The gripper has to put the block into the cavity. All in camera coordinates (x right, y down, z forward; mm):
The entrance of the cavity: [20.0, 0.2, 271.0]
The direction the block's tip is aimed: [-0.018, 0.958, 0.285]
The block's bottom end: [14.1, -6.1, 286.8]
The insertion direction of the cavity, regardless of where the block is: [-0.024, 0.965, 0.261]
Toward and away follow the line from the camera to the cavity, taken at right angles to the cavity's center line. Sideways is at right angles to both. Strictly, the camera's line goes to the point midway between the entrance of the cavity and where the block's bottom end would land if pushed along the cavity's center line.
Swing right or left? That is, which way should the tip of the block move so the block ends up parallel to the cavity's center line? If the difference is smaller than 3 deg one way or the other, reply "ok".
ok
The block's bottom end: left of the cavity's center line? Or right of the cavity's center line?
left
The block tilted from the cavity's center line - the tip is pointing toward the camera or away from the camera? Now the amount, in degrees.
away, 1 deg
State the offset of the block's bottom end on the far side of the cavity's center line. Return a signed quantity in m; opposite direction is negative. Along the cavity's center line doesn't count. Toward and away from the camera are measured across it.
0.0165
